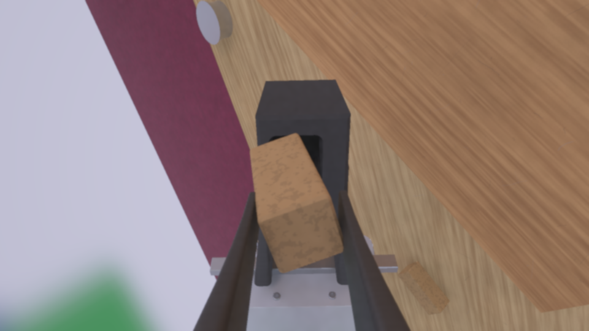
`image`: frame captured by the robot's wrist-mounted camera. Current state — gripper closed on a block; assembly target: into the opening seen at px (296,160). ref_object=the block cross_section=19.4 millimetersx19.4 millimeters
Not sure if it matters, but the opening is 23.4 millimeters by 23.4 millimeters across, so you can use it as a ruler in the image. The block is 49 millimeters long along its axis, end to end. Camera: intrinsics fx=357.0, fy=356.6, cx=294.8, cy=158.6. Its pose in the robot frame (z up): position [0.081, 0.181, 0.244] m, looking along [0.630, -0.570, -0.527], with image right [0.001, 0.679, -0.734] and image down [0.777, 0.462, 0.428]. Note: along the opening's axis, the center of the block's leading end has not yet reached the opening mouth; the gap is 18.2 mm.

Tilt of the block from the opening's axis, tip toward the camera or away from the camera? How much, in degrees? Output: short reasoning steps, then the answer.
Tip at (281, 162)
30 mm back along its center line: (293, 201)
If it were straight, that would be at (278, 205)
The difference has a component of 4.1 px toward the camera
At about 2.75 px/mm, that's 4.1 / 2.75 = 1.5 mm
Its back end leans asin(1.5 / 30) = 3° that way, so its tip points away from the camera
Answer: Away, 3 deg
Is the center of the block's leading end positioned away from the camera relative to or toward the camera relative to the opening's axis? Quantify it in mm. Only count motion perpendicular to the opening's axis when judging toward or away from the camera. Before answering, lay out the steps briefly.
Tip at (281, 162), opening at (296, 160)
Gap along the axis ≈ 18.2 mm
Pushed straight in, it lands at (282, 143)
Its miss has a component of 16.2 px toward the camera
Scale that way ≈ 2.09 px/mm
Offset = 16.2 / 2.09 = 7.8 mm
Answer: Toward, 7.8 mm
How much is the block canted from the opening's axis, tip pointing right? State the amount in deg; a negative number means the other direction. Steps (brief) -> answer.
Tip at (281, 162)
30 mm back along its center line: (293, 201)
If it were straight, that would be at (278, 205)
The difference has a component of 15.1 px right
At about 3.25 px/mm, that's 15.1 / 3.25 = 4.6 mm
Its back end leans asin(4.6 / 30) = 9° that way, so its tip points left
Answer: -9
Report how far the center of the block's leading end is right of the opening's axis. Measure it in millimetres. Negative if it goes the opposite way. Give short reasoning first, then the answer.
Tip at (281, 162), opening at (296, 160)
Gap along the axis ≈ 18.2 mm
Pushed straight in, it lands at (282, 143)
Its miss has a component of 14.0 px left
Scale that way ≈ 2.3 px/mm
Offset = 14.0 / 2.3 = 6.1 mm
Answer: -6.1
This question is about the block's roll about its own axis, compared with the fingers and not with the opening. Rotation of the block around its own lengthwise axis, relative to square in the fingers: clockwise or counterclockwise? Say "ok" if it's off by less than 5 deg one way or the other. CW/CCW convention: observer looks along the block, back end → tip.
Counterclockwise
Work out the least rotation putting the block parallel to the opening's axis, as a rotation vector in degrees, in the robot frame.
[9, 3, -1]
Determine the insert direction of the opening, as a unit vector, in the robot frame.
[0.23, -0.72, -0.66]
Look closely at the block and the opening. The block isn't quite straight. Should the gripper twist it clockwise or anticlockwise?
clockwise
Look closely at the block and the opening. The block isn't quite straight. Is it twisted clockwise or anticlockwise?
anticlockwise
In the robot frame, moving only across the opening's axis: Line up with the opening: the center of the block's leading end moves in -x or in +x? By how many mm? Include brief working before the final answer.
Move right ≈ 6.1 mm, along [0.03, 0.68, -0.73]
Move away from the camera ≈ 7.7 mm, along [0.97, 0.15, 0.18]
x: 6.1 × 0.03 + 7.7 × 0.97 = 7.7 mm
Answer: +x, 7.7 mm
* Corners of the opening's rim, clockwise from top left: (268, 135), (323, 134), (322, 182), (270, 183)
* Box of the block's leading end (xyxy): [251, 134, 309, 189]
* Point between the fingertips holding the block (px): (298, 207)
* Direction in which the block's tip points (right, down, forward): [-0.16, -0.39, 0.91]
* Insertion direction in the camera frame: [0.00, -0.44, 0.90]
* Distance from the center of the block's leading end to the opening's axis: 9.8 mm
